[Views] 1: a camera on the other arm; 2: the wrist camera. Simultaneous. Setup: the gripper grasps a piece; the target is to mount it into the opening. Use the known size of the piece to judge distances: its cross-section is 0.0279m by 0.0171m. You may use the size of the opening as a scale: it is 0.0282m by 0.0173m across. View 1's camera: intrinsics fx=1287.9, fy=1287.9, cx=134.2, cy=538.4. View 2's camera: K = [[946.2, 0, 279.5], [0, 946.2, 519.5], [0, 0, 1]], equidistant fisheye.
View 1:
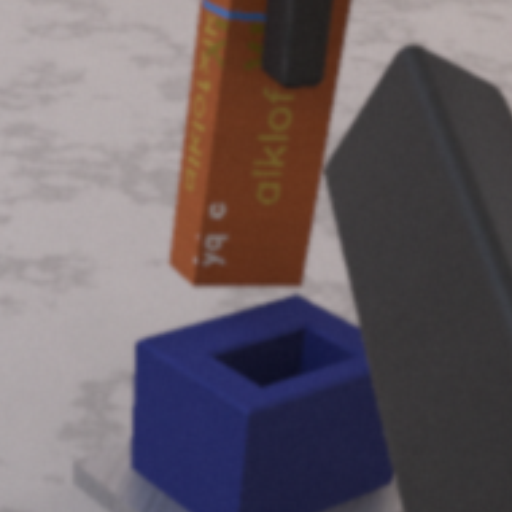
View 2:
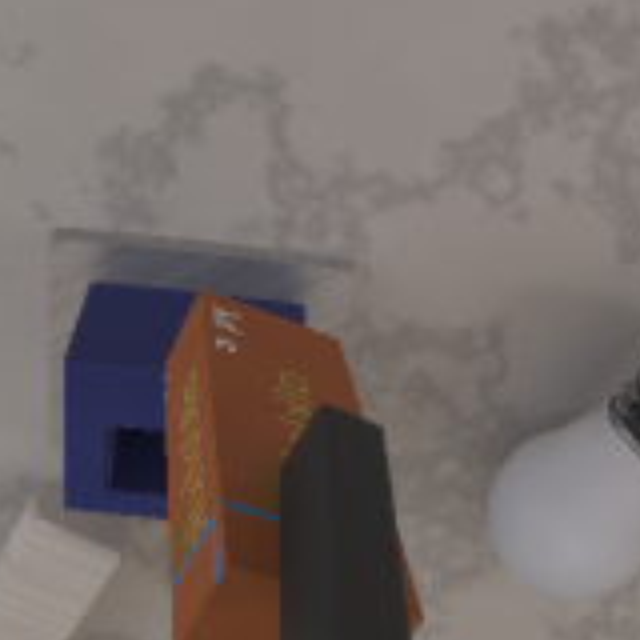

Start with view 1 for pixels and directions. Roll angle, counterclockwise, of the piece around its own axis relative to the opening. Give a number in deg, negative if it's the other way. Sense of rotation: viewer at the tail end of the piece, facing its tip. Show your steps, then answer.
Across its tip, its midline runs from (180, 275) to (287, 274)
Matched to the opening, that would run from (189, 281) to (277, 268)
So it's rolled about 18° clockwise
Answer: -18

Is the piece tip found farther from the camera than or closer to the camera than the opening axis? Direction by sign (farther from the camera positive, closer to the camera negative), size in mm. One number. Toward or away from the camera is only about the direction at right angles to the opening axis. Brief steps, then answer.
View 1: tip at (234, 274), opening at (285, 353)
View 2: tip at (252, 351), opening at (174, 467)
Let g be the gap along the axis, d the offset away from view 1's camera, and s the offset to the right in view 1
s ≈ -13.3 mm
In view 1 it looks 17.4 mm out along the axis: 0.9 g + 0.44 d + 0.01 s = 17.4
In view 2 it looks -23.4 mm out along the axis: 0.64 g - 0.58 d + 0.51 s = -23.4
Solving: g = 3.6 mm, d = 32.6 mm
Answer: +32.6

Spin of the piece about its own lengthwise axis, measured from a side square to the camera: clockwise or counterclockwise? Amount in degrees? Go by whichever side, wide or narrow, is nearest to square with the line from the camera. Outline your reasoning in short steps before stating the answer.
Across its tip, its midline runs from (180, 275) to (287, 274)
Square to the camera, that would run from (177, 267) to (292, 282)
So it's rolled about 25° counterclockwise
Answer: Counterclockwise, 25°

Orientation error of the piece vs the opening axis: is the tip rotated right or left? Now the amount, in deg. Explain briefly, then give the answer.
Tip at (234, 274)
30 mm back along its center line: (253, 148)
If it were straight, that would be at (245, 151)
The difference has a component of 7.0 px right
At about 4.39 px/mm, that's 7.0 / 4.39 = 1.6 mm
Its tail end leans asin(1.6 / 30) = 3° that way, so its tip points left
Answer: Left, 3°

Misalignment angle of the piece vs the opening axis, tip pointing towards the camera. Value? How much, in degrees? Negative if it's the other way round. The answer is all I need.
+6

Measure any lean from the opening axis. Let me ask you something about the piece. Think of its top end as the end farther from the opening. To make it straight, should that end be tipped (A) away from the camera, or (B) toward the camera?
B
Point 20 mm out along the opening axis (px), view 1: (295, 268)
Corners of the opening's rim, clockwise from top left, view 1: (210, 353), (306, 324), (358, 353), (262, 385)
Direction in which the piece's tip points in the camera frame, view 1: [-0.10, 0.86, 0.49]
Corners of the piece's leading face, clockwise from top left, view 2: (201, 288), (339, 339), (298, 409), (165, 363)
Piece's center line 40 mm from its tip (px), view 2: (274, 486)
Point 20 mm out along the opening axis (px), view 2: (166, 533)
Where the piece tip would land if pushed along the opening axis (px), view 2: (252, 341)
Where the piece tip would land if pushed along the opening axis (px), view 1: (233, 288)
